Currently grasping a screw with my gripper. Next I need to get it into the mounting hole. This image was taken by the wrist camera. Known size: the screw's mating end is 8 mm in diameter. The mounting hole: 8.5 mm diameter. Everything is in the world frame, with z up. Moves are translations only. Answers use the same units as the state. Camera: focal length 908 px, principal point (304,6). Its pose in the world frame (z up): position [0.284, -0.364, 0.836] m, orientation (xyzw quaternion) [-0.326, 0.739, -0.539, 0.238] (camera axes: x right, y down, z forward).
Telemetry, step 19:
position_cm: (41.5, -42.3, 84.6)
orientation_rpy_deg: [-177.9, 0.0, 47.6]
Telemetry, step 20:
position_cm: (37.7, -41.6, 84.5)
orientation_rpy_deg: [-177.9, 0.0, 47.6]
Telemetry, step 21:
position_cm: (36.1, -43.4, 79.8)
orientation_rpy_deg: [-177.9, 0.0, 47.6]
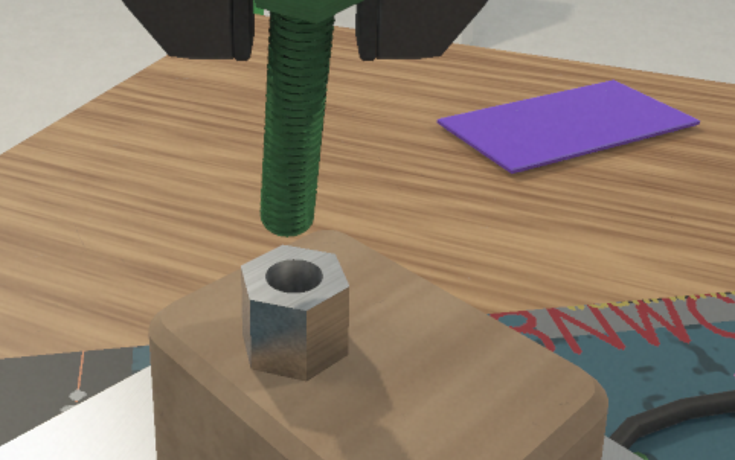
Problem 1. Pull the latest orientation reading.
[-177.9, 0.0, 47.6]
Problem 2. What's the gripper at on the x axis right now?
36.1
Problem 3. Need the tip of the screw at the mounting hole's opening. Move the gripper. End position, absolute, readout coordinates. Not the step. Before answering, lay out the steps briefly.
Now at (36.1, -43.4, 79.8)
Move by (-0.1, 0.0, -0.9)
x: 36.1 - 0.1 = 36.0
y: -43.4 + 0.0 = -43.4
z: 79.8 - 0.9 = 78.9
So: (36.0, -43.4, 78.9)
